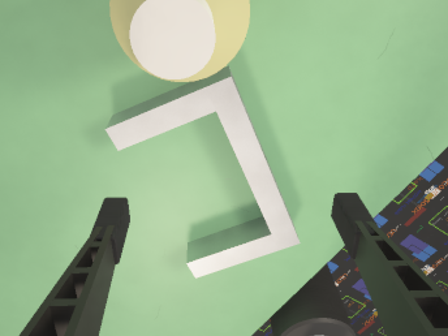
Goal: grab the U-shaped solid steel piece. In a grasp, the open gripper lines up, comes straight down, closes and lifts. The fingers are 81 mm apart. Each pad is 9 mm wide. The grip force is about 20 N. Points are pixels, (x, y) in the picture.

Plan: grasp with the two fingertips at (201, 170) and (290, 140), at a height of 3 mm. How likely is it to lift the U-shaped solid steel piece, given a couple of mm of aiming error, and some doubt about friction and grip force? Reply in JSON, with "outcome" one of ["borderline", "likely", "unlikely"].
{"outcome": "borderline"}
